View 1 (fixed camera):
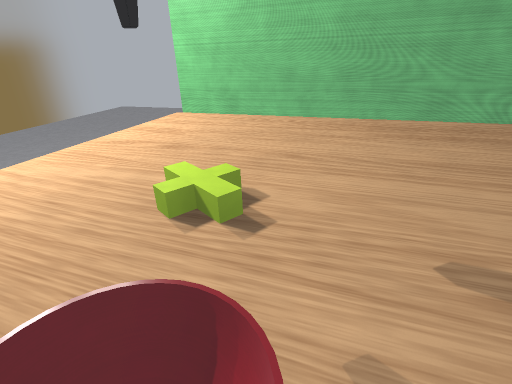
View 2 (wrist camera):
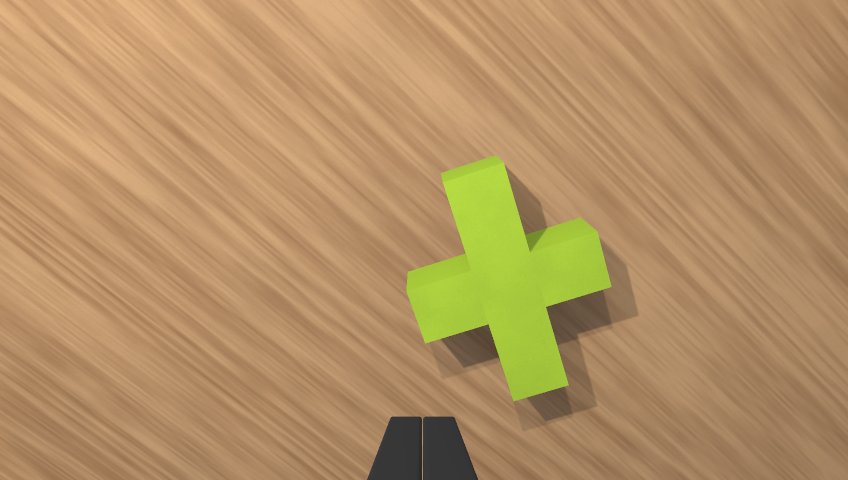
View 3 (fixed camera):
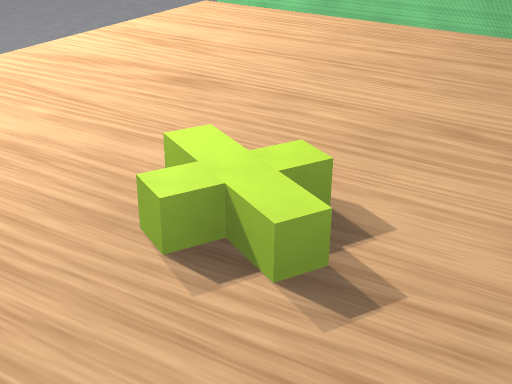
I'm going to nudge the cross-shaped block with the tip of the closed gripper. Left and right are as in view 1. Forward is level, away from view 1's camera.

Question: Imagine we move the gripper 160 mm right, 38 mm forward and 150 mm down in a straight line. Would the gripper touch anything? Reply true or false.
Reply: false
